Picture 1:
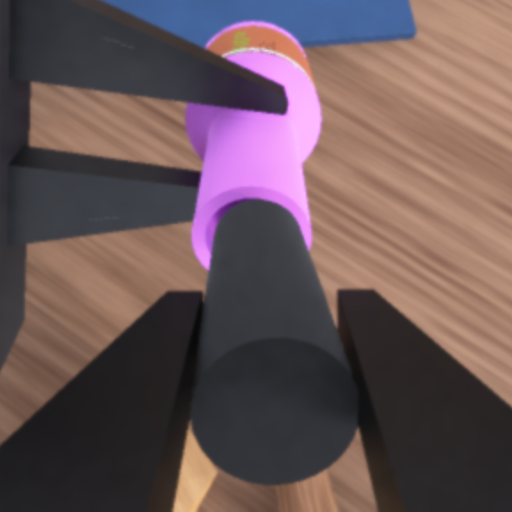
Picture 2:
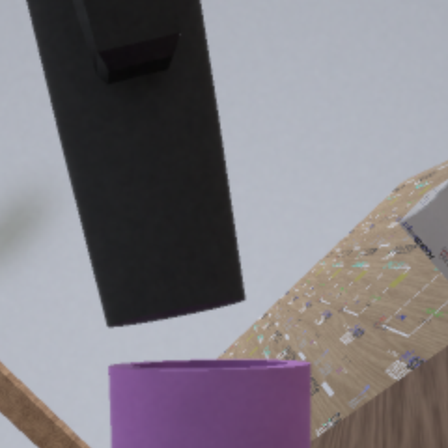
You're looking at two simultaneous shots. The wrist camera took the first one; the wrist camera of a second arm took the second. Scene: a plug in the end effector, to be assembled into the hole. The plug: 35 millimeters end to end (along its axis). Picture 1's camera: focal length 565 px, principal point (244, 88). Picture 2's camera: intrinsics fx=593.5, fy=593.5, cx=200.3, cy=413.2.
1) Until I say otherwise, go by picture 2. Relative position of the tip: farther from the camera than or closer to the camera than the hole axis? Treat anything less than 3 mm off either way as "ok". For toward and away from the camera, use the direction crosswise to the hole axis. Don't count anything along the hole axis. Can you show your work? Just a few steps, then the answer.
Picture 2: tip at (176, 313), hole at (209, 363)
Picture 1: tip at (257, 241), hole at (251, 237)
Let g be the gap along the axis, d the offset away from picture 2's camera, and s the offset to the right in picture 2
s ≈ -3.2 mm
In picture 2 it looks 5.0 mm out along the axis: 1.0 g + 0.05 d = 5.0
In picture 1 it looks 1.0 mm across the axis (right is positive): 0.99 d - 0.13 s = 1.0
Solving: g = 5.0 mm, d = 0.6 mm
Answer: ok
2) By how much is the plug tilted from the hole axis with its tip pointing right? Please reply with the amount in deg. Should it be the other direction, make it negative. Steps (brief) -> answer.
Tip at (176, 313)
20 mm back along its center line: (134, 104)
If it were straight, that would be at (172, 98)
The difference has a component of 37.5 px left
At about 10.58 px/mm, that's 37.5 / 10.58 = 3.5 mm
Its back end leans asin(3.5 / 20) = 10° that way, so its tip points right
Answer: 10
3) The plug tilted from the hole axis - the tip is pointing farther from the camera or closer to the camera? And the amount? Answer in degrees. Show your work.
If it were straight, the plug would be seen about 92° from end-on
It's seen about 93° from end-on
Its back end leans 93 - 92 = 1° farther from the camera, so its tip points closer to the camera
Answer: 1 degree closer
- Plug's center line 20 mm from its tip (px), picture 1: (265, 318)
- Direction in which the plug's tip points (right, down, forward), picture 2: [0.19, 0.97, 0.12]
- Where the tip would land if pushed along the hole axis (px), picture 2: (177, 364)
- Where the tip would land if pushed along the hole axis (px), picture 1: (257, 222)
